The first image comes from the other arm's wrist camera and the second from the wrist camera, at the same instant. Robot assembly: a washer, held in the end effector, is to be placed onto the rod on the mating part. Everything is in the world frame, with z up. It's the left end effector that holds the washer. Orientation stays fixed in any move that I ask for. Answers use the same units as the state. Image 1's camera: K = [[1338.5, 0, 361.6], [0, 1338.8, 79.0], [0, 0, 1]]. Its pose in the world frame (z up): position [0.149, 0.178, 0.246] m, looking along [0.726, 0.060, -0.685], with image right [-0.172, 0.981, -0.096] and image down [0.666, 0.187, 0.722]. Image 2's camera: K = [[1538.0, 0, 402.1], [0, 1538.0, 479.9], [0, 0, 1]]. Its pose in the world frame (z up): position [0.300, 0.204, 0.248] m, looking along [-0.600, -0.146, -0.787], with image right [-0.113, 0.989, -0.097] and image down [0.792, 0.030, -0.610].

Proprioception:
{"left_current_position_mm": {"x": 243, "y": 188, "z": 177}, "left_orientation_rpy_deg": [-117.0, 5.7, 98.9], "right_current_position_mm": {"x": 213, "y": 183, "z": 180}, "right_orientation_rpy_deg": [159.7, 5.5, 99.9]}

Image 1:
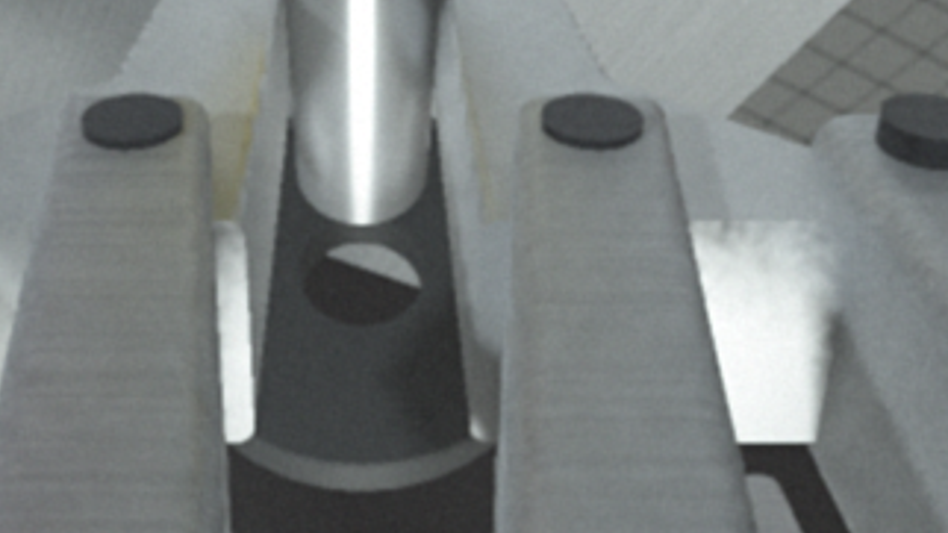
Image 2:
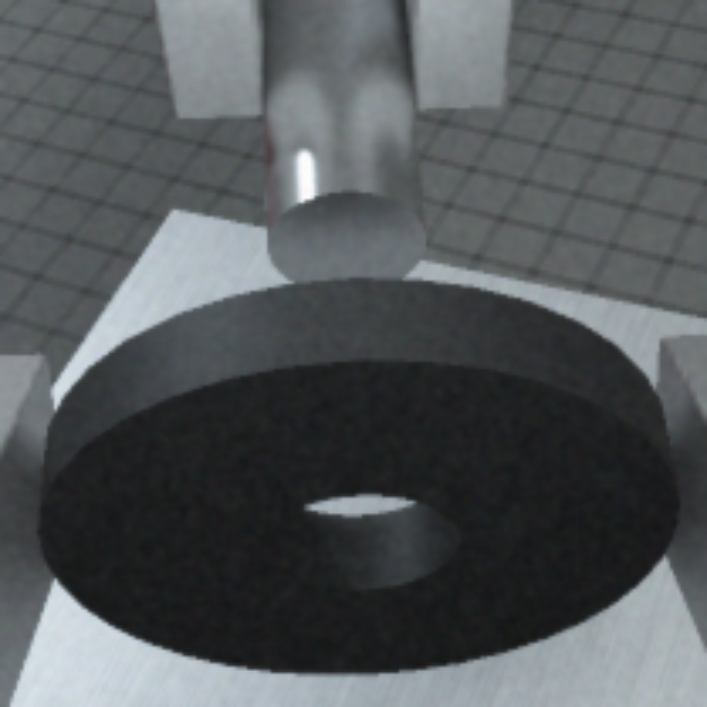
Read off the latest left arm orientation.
[-117.0, 5.7, 98.9]
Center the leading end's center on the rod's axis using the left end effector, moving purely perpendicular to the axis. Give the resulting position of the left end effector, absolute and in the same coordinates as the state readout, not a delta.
{"x": 243, "y": 188, "z": 177}
